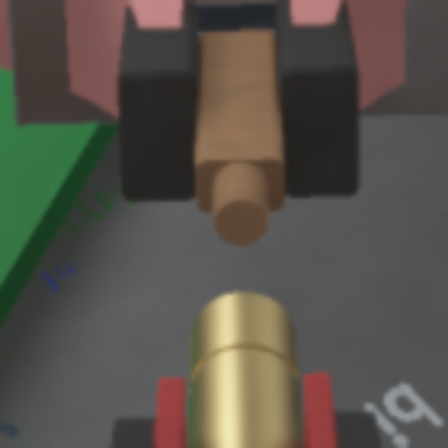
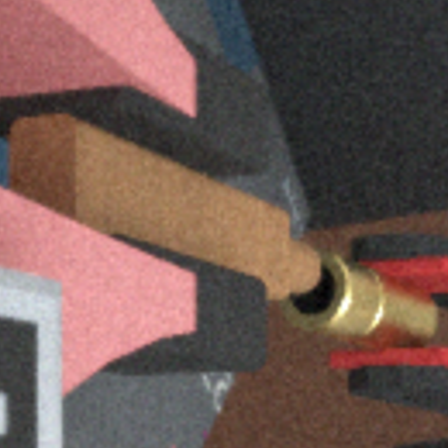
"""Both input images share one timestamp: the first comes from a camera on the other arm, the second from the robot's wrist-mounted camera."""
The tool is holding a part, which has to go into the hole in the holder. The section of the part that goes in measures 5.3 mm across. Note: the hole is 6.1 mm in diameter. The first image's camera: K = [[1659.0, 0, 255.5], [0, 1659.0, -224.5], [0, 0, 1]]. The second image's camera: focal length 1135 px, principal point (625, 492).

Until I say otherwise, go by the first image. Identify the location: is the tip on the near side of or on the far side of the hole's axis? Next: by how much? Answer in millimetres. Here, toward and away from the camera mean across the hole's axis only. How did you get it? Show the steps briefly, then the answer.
The first image: tip at (241, 223), hole at (243, 335)
The second image: tip at (299, 268), hole at (312, 289)
Let g be the gap along the axis, d the offset away from the first image's camera, and s the offset to the right in the first image
s ≈ 0.0 mm
In the first image it looks 10.2 mm out along the axis: 0.59 g - 0.81 d = 10.2
In the second image it looks 1.8 mm out along the axis: 0.53 g + 0.8 d + 0.28 s = 1.8
Solving: g = 10.7 mm, d = -4.8 mm
Answer: 4.8 mm to the near side

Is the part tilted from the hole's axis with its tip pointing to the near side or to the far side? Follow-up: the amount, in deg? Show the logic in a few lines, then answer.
Tip at (241, 223)
30 mm back along its center line: (238, 75)
If it were straight, that would be at (237, 75)
The difference has a component of 0.2 px to the far side
At about 7.97 px/mm, that's 0.2 / 7.97 = 0.0 mm
Its rear end leans asin(0.0 / 30) = 0° that way
Answer: 0 deg
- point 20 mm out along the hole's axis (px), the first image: (240, 213)
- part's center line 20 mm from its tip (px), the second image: (175, 224)
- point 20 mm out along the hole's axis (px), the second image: (203, 252)
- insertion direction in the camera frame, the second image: [0.26, 0.00, 0.97]
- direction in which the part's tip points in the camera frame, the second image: [0.26, 0.00, 0.97]
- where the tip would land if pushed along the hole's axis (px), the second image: (350, 286)
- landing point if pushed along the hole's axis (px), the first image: (242, 289)

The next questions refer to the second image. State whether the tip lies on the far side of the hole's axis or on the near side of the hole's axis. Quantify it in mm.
4.5 mm to the near side

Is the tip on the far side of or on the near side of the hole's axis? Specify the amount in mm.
4.5 mm to the near side
